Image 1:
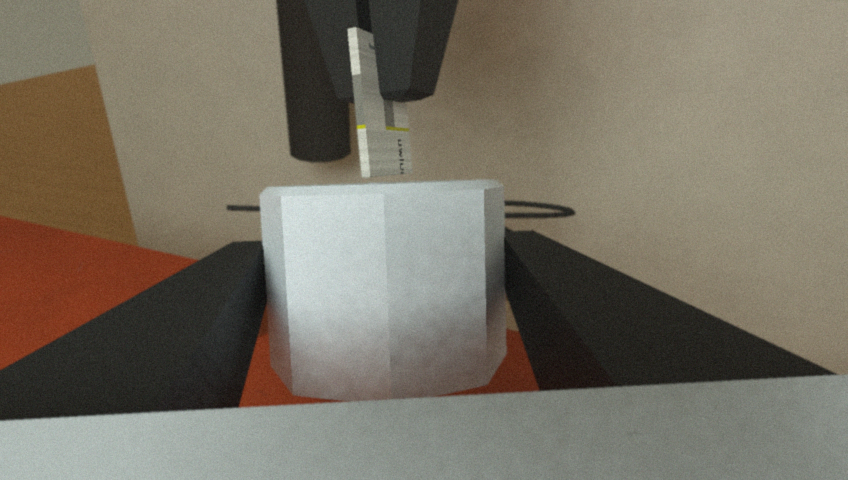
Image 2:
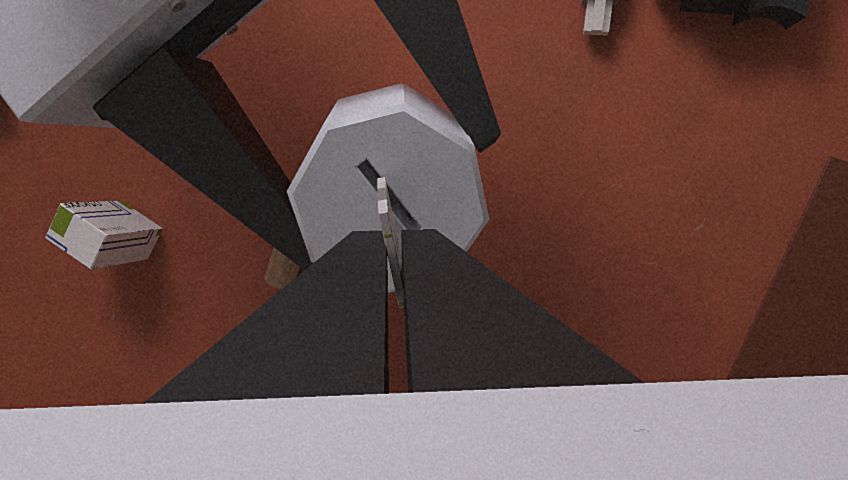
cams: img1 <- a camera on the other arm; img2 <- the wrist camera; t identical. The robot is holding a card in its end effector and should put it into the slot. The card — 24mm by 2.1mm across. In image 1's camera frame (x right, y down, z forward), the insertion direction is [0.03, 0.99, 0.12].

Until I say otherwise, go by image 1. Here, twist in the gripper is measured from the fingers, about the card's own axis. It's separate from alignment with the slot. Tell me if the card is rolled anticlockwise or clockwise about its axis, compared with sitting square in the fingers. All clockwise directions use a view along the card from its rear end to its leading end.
Anticlockwise
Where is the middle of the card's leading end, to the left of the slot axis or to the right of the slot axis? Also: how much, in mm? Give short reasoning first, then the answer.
Leading end at (389, 175), slot at (376, 183)
Gap along the axis ≈ 1.8 mm
Pushed straight in, it lands at (389, 182)
Its miss has a component of 13.2 px to the right
Scale that way ≈ 4.22 px/mm
Offset = 13.2 / 4.22 = 3.1 mm
Answer: 3.1 mm right
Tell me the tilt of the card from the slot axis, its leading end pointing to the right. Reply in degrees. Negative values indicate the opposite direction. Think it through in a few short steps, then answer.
Leading end at (389, 175)
10 mm back along its center line: (385, 133)
If it were straight, that would be at (387, 133)
The difference has a component of 2.2 px to the left
At about 4.19 px/mm, that's 2.2 / 4.19 = 0.5 mm
Its rear end leans asin(0.5 / 10) = 3° that way, so its leading end points to the right
Answer: 3
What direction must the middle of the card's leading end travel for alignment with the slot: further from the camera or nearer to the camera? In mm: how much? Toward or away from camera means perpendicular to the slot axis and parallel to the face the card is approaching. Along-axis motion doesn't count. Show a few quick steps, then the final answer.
Image 1: leading end at (389, 175), slot at (376, 183)
Image 2: leading end at (389, 218), slot at (389, 198)
Let g be the gap along the axis, d the offset away from image 1's camera, and s the offset to the right in image 1
s ≈ 3.1 mm
In image 1 it looks 1.8 mm out along the axis: 1.0 g + 0.01 d = 1.8
In image 2 it looks 5.5 mm out along the axis: 0.31 g + 0.74 d + 0.6 s = 5.5
Solving: g = 1.8 mm, d = 4.2 mm
Answer: 4.2 mm nearer
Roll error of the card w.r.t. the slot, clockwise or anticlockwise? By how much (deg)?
26° clockwise
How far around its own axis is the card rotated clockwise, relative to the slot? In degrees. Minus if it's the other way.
26
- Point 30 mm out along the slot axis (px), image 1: (370, 50)
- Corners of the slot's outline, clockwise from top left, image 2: (356, 166), (366, 159), (421, 229), (411, 236)
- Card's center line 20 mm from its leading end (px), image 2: (391, 243)
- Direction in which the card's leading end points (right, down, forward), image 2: [-0.08, -0.35, 0.93]
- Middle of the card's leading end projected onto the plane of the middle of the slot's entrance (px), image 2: (389, 216)
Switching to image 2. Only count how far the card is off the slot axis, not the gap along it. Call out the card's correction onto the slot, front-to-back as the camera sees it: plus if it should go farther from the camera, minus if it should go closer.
-5.2 mm
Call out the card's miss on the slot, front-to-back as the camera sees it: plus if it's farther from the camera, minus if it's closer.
+5.2 mm
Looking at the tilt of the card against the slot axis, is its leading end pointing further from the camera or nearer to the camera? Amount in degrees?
2° further
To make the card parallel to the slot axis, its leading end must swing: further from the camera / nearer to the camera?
Nearer
